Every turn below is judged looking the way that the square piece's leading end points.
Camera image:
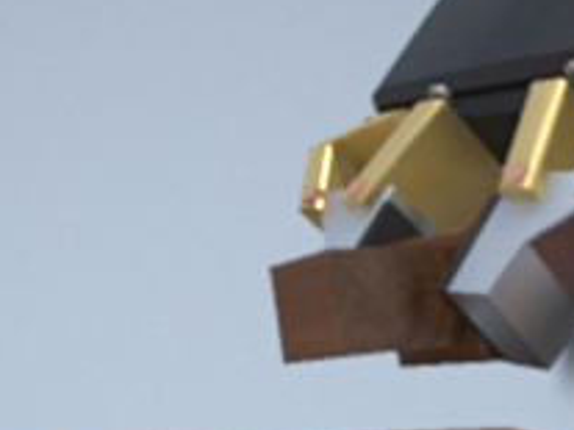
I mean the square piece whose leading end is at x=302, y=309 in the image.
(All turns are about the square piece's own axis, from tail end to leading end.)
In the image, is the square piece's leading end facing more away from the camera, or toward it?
Toward
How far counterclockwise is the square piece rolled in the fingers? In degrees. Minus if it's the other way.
-9
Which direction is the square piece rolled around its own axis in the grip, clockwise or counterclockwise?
Clockwise
